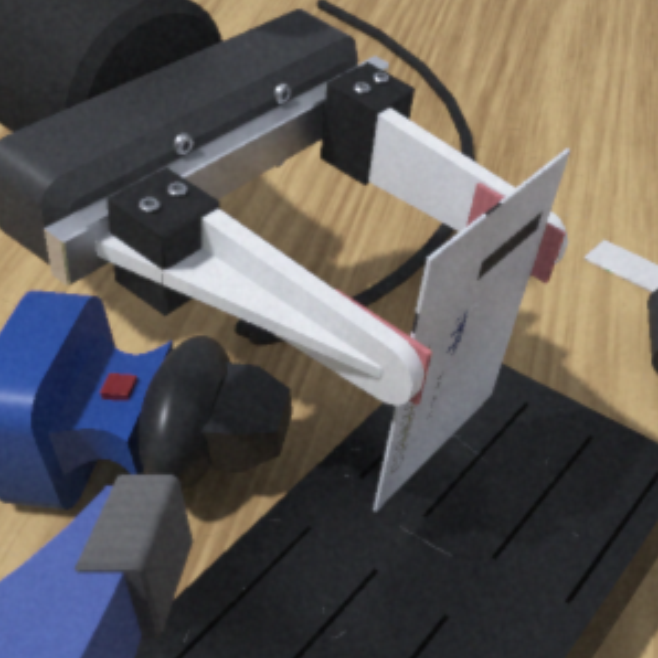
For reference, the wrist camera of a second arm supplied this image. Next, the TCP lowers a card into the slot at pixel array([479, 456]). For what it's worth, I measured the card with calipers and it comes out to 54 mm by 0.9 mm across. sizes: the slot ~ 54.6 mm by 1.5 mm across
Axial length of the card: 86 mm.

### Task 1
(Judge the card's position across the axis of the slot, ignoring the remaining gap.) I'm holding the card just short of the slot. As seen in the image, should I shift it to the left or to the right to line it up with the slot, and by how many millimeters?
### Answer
To the right, 12.4 mm

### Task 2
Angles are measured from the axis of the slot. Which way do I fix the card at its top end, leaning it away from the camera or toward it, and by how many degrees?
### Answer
Away from the camera, 2°

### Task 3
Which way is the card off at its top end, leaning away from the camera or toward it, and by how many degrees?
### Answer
Toward the camera, 2°

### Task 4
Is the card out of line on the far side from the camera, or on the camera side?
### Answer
On the camera side, 13.0 mm.

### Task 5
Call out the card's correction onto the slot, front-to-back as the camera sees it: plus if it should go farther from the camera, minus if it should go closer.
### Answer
+13.0 mm

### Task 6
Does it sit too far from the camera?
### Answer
No.

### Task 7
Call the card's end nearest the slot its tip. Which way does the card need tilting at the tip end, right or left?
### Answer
Right

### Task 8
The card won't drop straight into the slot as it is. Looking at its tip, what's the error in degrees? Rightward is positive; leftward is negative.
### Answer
-8°
